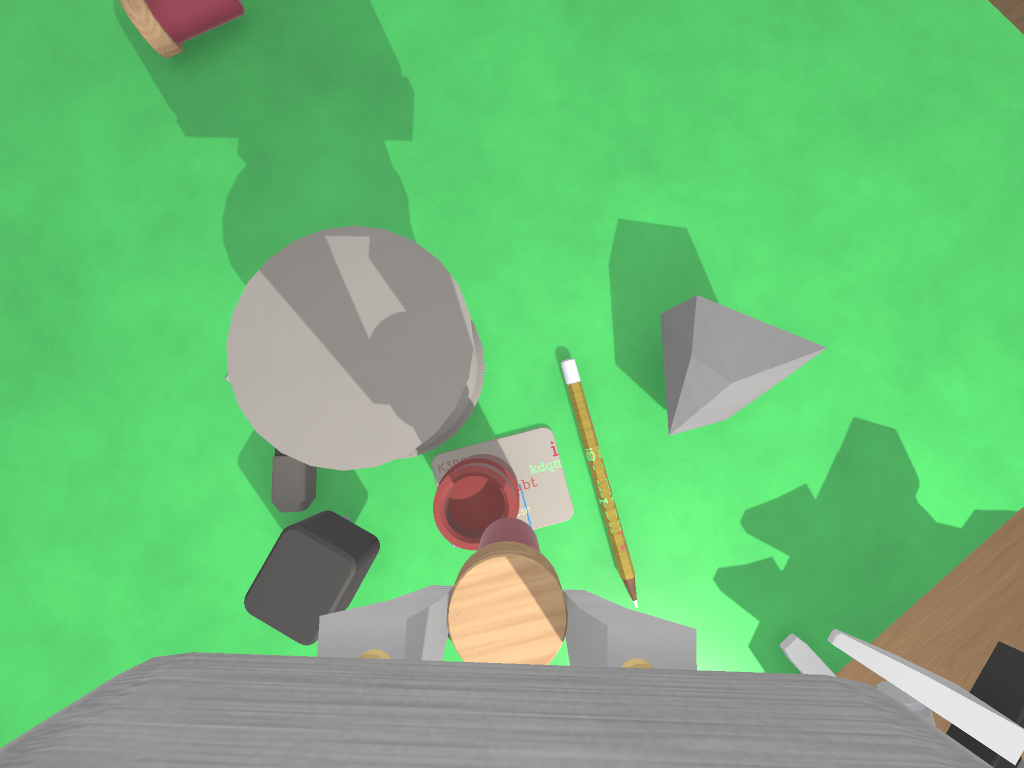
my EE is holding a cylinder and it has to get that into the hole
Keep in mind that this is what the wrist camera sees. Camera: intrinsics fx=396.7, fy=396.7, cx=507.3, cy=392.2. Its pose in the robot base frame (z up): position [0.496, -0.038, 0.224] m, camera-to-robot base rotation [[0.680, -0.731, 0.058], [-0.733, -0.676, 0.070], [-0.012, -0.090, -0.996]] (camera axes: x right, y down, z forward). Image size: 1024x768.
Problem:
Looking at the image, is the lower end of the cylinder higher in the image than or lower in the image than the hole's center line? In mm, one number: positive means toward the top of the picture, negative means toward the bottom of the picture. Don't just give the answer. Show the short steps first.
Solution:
Tip at (509, 546), hole at (474, 507)
Gap along the axis ≈ 18.3 mm
Pushed straight in, it lands at (509, 533)
Its miss has a component of 25.6 px toward the bottom of the picture
Scale that way ≈ 2.41 px/mm
Offset = 25.6 / 2.41 = 10.6 mm
Answer: -10.6

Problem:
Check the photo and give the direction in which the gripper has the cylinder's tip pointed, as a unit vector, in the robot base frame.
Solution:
[0.00, 0.00, -1.00]

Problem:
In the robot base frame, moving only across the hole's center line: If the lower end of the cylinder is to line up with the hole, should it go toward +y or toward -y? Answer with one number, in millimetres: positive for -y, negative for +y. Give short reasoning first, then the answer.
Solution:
Move to the right ≈ -15.1 mm, along [0.68, -0.73, 0.00]
Move toward the bottom of the picture ≈ -10.6 mm, along [-0.73, -0.68, 0.00]
y: -15.1 × -0.73 + -10.6 × -0.68 = 18.2 mm
Answer: -18.2

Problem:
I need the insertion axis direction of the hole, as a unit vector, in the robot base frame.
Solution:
[0.00, 0.00, -1.00]

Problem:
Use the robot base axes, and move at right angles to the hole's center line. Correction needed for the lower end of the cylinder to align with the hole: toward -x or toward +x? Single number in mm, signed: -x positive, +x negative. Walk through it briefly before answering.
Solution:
Move to the right ≈ -15.1 mm, along [0.68, -0.73, 0.00]
Move toward the bottom of the picture ≈ -10.6 mm, along [-0.73, -0.68, 0.00]
x: -15.1 × 0.68 + -10.6 × -0.73 = -2.5 mm
Answer: +2.5

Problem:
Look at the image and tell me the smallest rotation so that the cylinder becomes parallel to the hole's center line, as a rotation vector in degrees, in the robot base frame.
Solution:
[0, 0, 0]
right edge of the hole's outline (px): (505, 507)
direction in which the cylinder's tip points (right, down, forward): [0.01, 0.09, 1.00]
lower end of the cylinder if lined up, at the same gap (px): (469, 517)
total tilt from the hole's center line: 0°
